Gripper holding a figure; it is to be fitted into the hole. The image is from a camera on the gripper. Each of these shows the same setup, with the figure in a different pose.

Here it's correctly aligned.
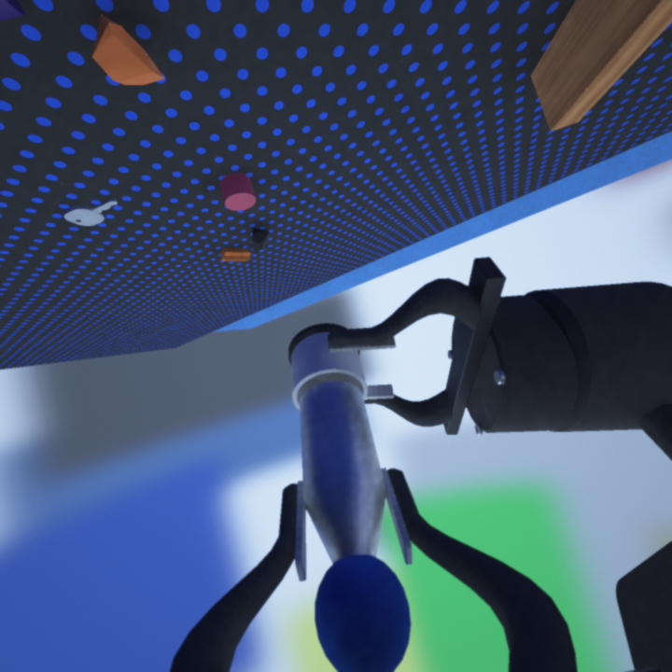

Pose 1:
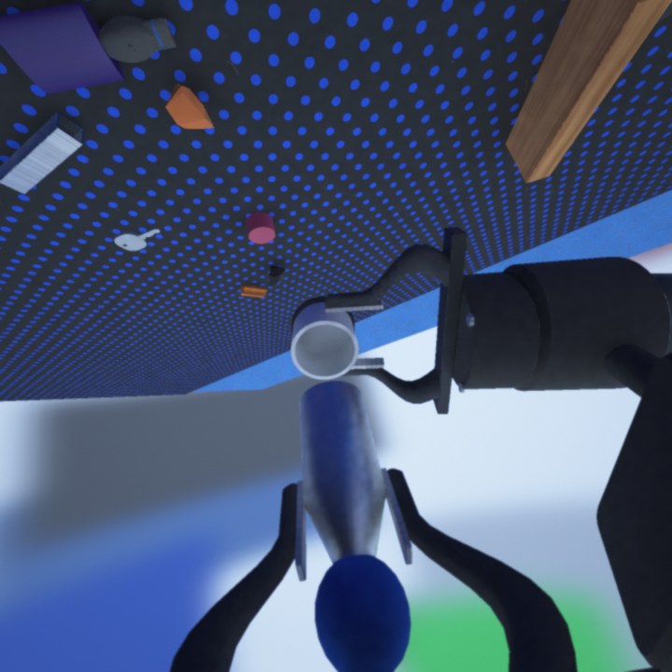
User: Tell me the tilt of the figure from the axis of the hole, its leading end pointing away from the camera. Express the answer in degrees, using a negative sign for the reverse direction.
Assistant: -12.6

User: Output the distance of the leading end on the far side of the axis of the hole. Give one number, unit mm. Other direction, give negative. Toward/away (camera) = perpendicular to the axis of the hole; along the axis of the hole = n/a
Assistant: 9.8
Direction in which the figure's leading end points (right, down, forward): [-0.10, -0.64, 0.77]
